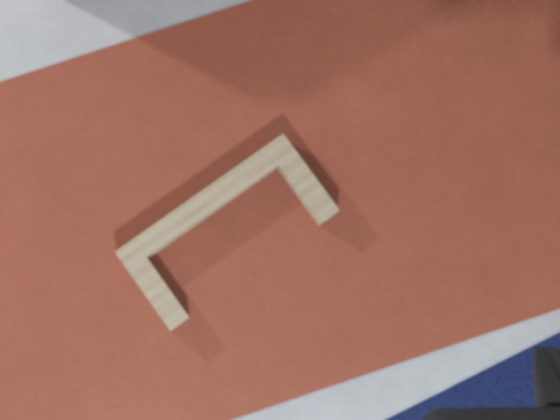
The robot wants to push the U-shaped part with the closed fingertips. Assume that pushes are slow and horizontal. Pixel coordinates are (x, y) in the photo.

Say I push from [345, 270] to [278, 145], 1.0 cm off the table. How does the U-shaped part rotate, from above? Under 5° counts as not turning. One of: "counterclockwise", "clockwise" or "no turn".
counterclockwise
